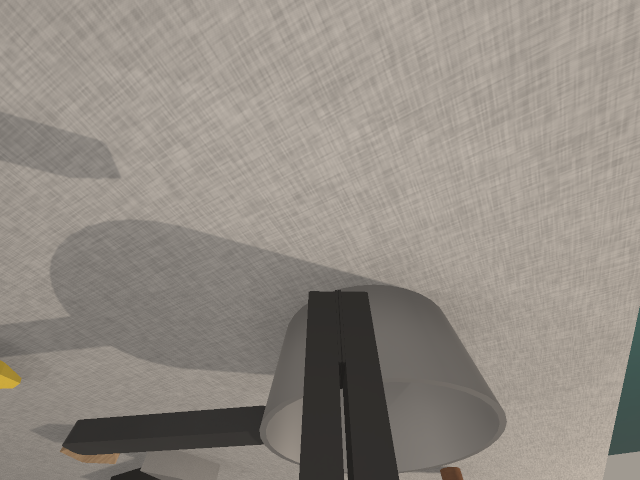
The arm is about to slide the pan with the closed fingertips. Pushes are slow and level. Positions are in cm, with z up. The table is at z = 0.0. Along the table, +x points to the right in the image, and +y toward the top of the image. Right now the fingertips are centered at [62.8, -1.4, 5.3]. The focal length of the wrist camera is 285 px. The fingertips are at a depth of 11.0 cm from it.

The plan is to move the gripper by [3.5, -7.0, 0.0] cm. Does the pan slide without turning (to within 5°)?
No.

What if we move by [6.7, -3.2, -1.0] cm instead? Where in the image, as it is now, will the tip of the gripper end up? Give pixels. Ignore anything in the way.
[473, 333]

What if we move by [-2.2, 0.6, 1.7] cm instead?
[273, 332]

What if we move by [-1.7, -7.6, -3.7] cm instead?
[304, 337]

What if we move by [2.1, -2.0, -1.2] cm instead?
[380, 313]
